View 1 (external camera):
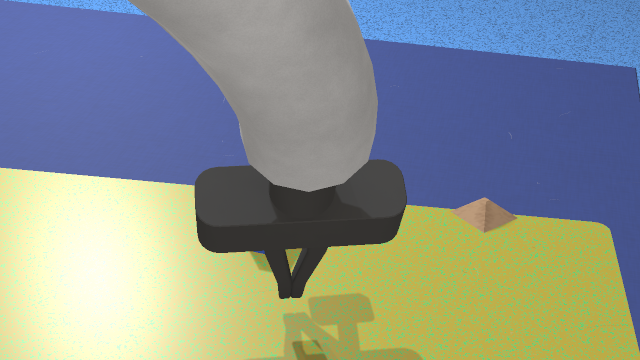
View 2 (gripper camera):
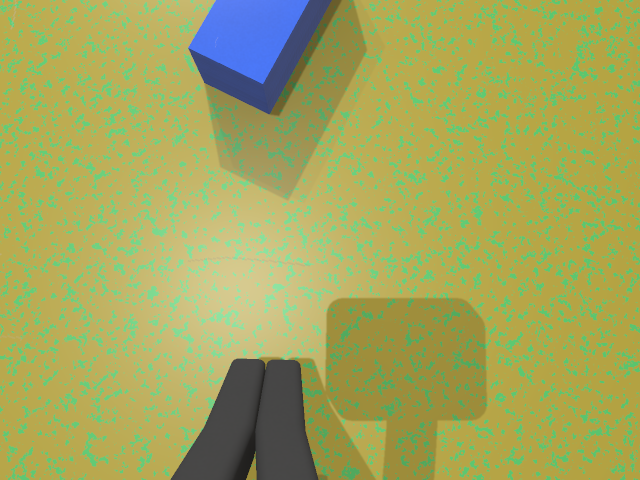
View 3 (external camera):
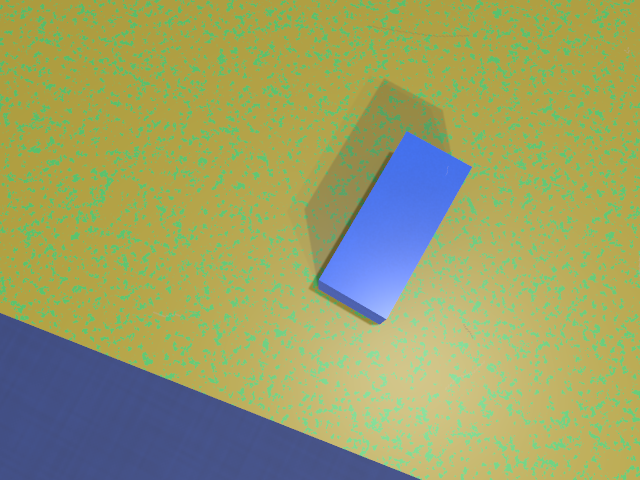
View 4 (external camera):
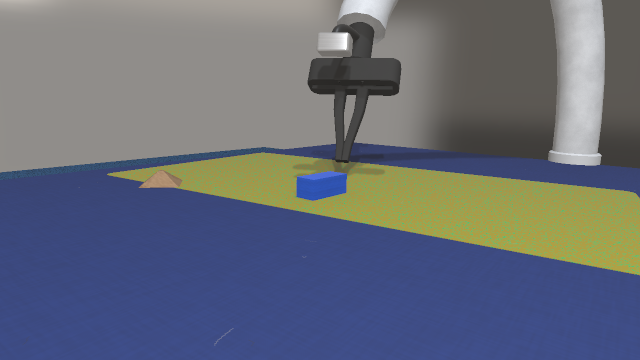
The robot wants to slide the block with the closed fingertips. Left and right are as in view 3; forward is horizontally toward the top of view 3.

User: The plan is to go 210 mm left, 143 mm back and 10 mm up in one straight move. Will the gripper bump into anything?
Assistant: No.
